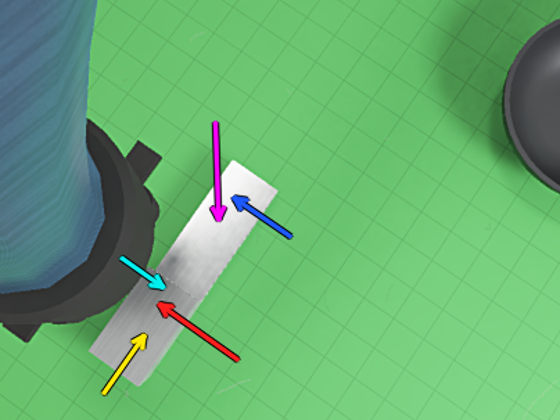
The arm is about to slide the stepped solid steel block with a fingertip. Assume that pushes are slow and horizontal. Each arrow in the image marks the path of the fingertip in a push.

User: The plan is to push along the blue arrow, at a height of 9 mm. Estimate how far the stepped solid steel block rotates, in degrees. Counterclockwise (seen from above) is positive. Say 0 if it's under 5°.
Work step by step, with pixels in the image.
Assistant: The push goes from (290, 236) to (234, 198).
In the image, it goes mostly left.
The center of mass is at (172, 292).
The push's line passes above the center of mass.
Pushing left, above the center of mass, turns it counterclockwise.
Answer: 16
